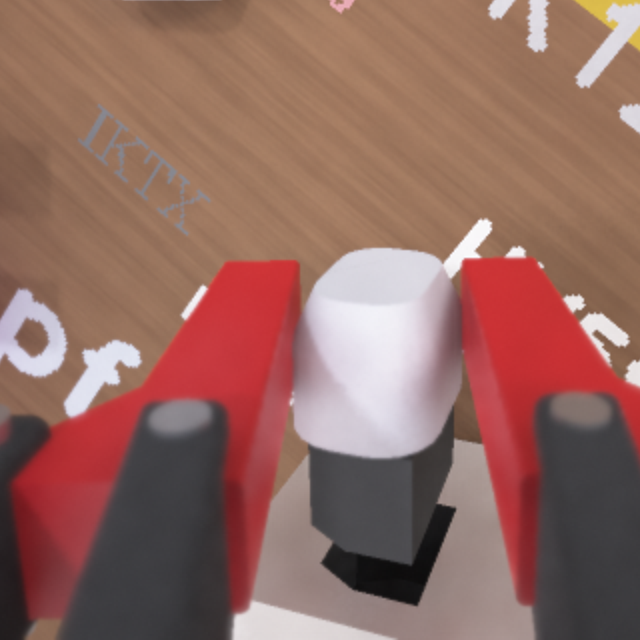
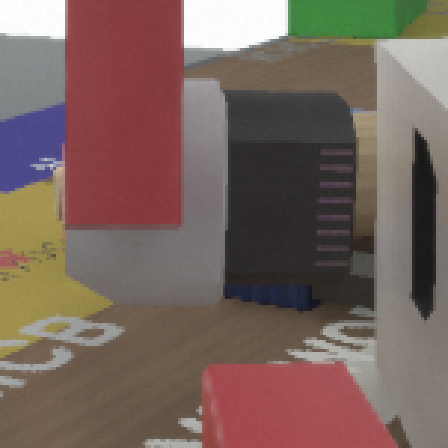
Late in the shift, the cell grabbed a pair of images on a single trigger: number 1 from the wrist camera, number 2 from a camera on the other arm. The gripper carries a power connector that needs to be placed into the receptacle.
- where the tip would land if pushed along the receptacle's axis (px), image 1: [380, 562]
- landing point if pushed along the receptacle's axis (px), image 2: [424, 190]
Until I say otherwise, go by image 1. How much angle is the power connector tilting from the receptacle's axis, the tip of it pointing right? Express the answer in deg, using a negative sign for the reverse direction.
2
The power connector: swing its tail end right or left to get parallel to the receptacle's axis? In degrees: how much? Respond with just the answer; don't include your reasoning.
right, 2 degrees
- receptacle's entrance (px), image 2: [423, 229]
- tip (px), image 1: [382, 500]
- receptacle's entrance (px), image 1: [389, 541]
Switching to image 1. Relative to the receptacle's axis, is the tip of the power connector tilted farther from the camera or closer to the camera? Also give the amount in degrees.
farther, 2 degrees
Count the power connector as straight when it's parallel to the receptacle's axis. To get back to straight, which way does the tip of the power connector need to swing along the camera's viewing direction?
Toward the camera
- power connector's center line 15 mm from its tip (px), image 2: [211, 192]
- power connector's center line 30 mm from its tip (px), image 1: [380, 284]
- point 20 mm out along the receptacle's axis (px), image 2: [248, 236]
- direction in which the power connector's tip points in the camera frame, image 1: [0.00, 0.97, 0.25]
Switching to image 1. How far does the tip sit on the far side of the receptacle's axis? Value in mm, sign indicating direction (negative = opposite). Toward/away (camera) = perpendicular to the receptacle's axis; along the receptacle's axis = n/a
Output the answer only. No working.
-4.3
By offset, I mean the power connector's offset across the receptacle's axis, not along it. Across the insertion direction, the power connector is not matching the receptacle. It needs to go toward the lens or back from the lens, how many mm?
Back from the lens, 4.3 mm.
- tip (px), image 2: [344, 193]
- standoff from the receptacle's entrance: 9.1 mm
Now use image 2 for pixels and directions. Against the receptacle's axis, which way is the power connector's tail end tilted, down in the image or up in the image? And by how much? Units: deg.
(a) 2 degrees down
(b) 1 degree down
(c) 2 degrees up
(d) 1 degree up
c
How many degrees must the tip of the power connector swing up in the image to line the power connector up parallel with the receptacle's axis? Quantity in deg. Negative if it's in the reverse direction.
2
